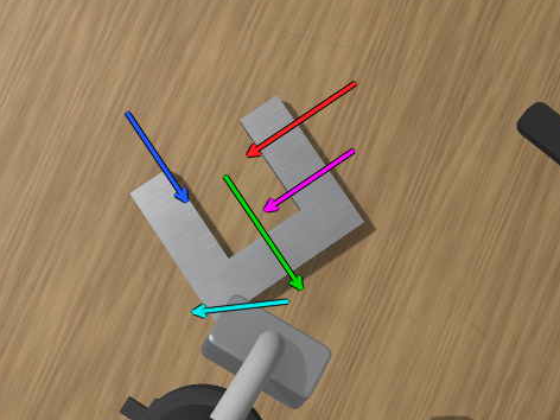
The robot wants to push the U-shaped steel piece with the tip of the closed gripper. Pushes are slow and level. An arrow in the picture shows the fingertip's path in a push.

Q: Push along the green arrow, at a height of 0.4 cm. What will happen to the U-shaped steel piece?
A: It slides along with almost no turn.
